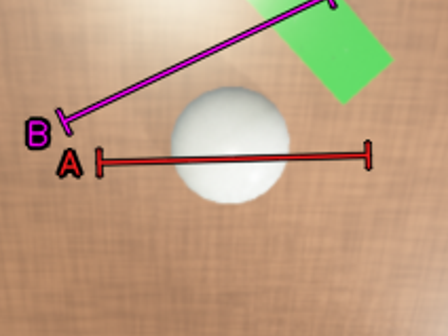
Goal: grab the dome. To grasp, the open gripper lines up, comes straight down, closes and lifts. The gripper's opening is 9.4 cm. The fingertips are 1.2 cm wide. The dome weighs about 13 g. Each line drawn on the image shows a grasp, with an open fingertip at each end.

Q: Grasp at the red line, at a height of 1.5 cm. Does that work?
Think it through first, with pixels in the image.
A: Open fingertips: [99, 162] and [368, 155]
Way in: clear.
The fingers overlap it by 0.7 cm from their tips.
They meet a corner or a slope.
That's too steep for friction to hold.
Answer: No
